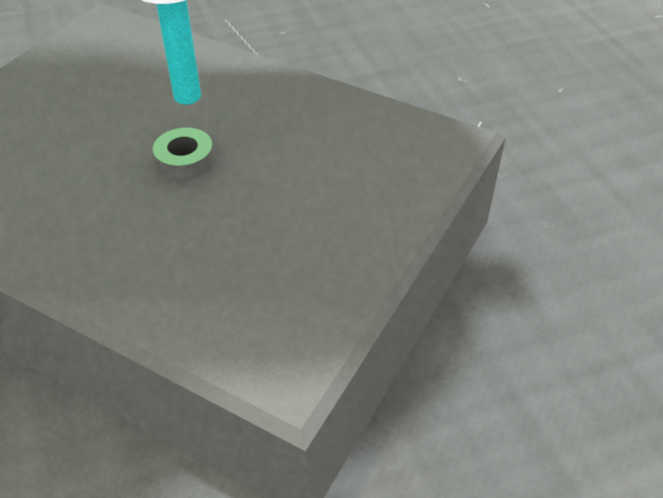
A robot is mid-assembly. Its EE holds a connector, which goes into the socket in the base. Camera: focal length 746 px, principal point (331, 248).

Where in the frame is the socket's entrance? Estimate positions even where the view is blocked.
(182, 146)
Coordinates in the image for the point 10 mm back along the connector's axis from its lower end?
(177, 38)
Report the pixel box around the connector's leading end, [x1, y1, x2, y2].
[178, 93, 197, 105]
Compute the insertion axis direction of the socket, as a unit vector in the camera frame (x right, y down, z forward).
[0.00, 0.68, 0.73]
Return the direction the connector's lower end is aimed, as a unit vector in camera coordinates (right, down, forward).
[0.00, 0.68, 0.73]
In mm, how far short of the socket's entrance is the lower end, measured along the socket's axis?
8.1 mm
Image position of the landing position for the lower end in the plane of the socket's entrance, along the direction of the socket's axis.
(195, 142)
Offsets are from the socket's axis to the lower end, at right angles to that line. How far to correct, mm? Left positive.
2.0 mm
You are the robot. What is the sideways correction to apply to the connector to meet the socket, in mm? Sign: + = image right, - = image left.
-2.0 mm
